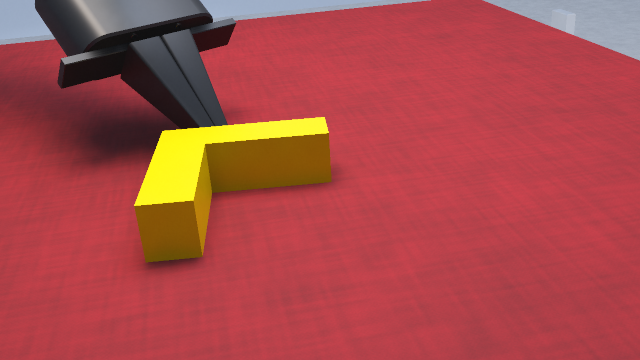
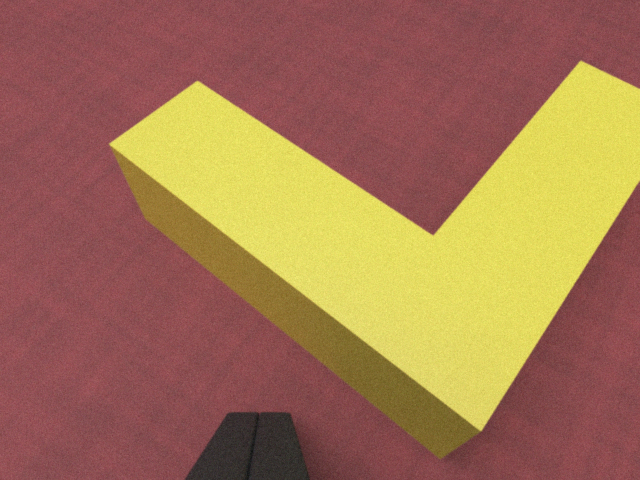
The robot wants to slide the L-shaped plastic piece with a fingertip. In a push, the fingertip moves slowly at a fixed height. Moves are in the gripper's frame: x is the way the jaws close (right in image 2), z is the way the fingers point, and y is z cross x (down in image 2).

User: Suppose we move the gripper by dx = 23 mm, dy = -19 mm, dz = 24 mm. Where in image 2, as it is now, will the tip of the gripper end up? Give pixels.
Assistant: (361, 295)

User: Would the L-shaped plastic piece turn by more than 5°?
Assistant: No.
